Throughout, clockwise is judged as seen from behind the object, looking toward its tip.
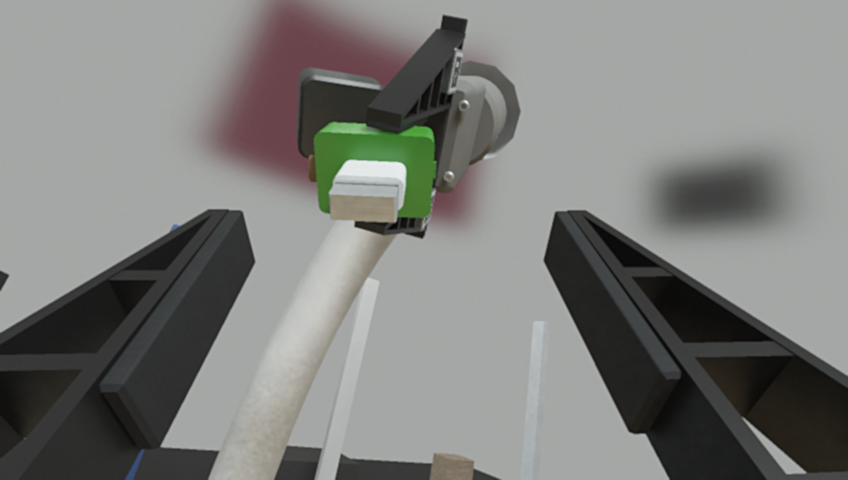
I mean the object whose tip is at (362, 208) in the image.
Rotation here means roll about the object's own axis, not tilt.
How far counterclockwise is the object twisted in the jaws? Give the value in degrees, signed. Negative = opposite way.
-7
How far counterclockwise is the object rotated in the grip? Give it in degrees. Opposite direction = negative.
-7
